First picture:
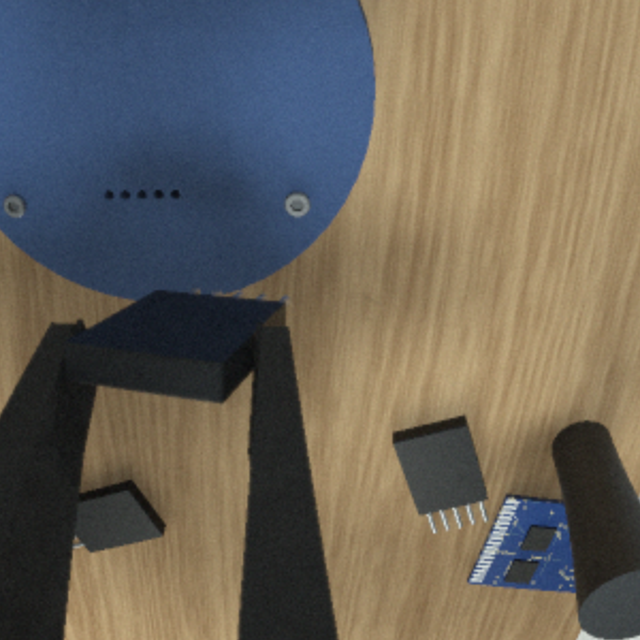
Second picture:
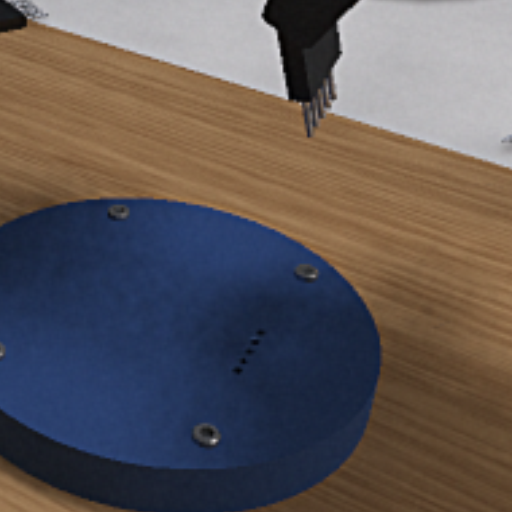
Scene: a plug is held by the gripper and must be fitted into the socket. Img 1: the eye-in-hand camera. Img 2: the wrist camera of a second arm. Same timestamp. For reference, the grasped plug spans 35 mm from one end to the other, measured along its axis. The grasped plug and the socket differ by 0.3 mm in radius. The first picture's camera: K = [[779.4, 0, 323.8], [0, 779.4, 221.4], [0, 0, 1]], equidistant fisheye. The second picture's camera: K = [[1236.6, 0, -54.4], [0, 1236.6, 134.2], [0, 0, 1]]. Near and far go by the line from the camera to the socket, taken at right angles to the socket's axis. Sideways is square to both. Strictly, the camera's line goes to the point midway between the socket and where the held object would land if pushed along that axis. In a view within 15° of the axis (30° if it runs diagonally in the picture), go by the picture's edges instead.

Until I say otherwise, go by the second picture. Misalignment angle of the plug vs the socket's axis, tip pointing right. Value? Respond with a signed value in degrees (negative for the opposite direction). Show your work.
Tip at [322, 116]
10 mm back along its center line: [315, 73]
If it were straight, that would be at [330, 72]
The difference has a component of 14.6 px left
At about 5.31 px/mm, that's 14.6 / 5.31 = 2.7 mm
Its back end leans asin(2.7 / 10) = 16° that way, so its tip points right
Final answer: 16
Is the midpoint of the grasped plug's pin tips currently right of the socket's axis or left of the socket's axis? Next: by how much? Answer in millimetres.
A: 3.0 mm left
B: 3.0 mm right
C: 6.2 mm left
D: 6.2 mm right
D
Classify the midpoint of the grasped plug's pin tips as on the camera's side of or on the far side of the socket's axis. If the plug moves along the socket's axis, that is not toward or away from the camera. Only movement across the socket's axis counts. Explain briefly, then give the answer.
The second picture: tip at [322, 116], socket at [248, 350]
The first picture: tip at [240, 295], socket at [141, 194]
Let g be the gap along the axis, d the offset away from the second picture's camera, and s the offset to the right in the second picture
s ≈ 6.2 mm
In the second picture it looks 48.4 mm out along the axis: 0.79 g + 0.61 d - 0.01 s = 48.4
In the first picture it looks 3.3 mm out along the axis: 0.45 g - 0.72 d + 0.54 s = 3.3
Solving: g = 41.3 mm, d = 25.9 mm
Final answer: Far side
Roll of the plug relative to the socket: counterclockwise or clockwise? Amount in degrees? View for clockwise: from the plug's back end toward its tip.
Clockwise, 2 deg
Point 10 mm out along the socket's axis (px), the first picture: [127, 213]
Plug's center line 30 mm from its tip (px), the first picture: [159, 358]
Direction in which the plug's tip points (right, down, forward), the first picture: [0.20, -0.14, 0.97]
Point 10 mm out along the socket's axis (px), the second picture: [255, 310]
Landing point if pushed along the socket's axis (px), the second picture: [291, 284]
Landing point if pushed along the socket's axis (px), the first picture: [272, 195]
